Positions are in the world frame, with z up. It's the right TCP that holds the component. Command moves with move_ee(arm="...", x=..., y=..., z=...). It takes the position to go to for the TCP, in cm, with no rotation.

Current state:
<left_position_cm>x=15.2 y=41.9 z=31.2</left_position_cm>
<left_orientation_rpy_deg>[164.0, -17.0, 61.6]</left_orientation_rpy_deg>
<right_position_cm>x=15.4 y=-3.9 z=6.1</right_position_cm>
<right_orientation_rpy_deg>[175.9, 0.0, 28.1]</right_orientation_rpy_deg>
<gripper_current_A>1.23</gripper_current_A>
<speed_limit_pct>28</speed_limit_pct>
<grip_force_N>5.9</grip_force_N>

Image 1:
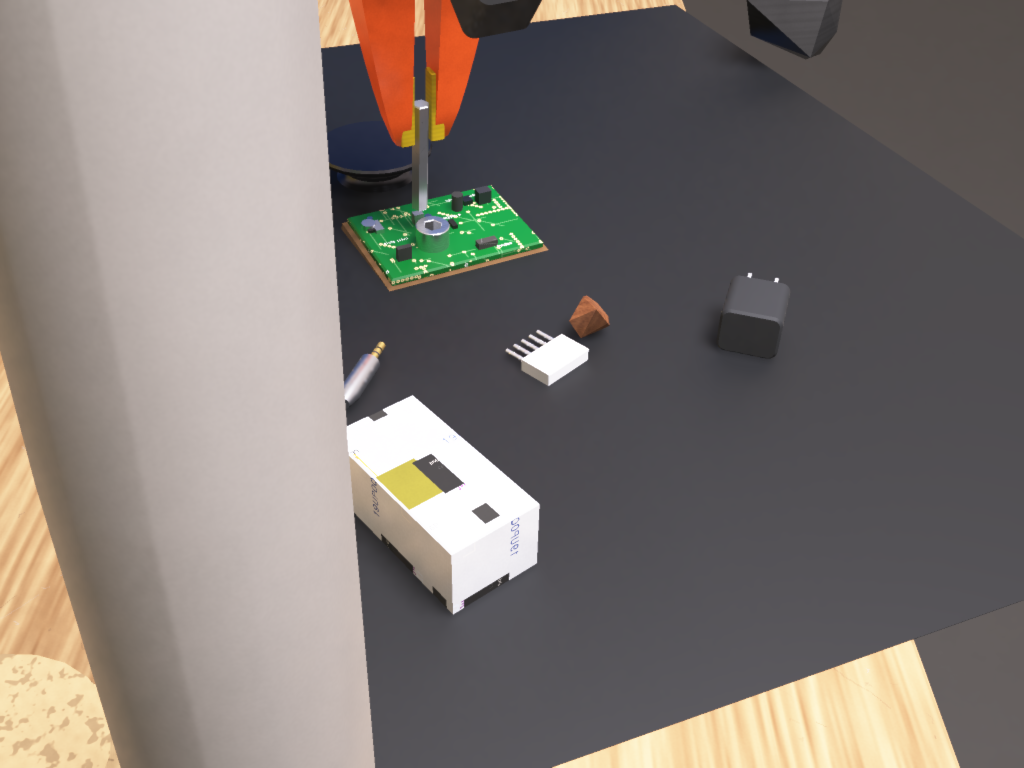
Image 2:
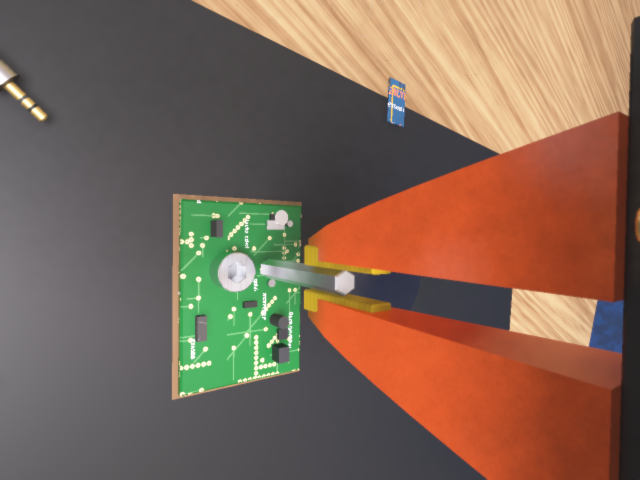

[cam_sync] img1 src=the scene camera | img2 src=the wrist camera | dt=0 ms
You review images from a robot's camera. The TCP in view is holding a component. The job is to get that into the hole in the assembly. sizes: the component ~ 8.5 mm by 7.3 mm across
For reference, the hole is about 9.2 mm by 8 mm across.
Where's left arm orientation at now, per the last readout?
[164.0, -17.0, 61.6]
